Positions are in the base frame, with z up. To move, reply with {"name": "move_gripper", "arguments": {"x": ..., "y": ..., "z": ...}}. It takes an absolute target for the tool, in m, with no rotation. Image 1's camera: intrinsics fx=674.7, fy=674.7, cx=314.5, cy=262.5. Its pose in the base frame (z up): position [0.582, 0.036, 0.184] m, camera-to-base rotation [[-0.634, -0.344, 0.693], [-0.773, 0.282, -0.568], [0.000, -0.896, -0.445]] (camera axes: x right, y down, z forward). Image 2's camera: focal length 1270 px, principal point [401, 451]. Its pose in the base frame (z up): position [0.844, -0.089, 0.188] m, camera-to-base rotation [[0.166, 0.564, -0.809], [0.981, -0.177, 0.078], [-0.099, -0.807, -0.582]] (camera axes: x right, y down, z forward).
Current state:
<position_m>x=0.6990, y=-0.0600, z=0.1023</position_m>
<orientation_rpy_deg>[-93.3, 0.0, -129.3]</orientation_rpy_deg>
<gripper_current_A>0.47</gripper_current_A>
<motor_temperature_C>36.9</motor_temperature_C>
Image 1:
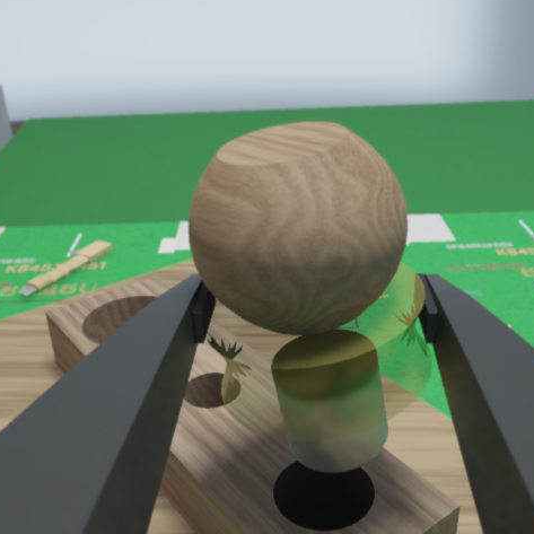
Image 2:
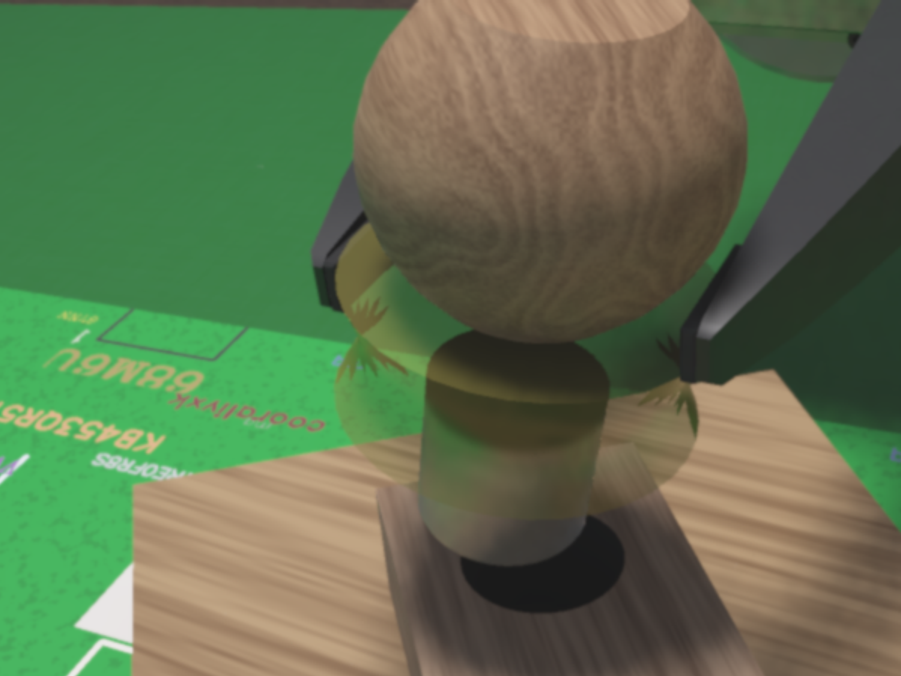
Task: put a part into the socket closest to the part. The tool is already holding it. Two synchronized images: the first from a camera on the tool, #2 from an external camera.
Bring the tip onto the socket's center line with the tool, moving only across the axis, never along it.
{"name": "move_gripper", "arguments": {"x": 0.6972, "y": -0.0533, "z": 0.1023}}

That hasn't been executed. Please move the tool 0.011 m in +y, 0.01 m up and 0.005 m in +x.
{"name": "move_gripper", "arguments": {"x": 0.7040, "y": -0.0490, "z": 0.1123}}
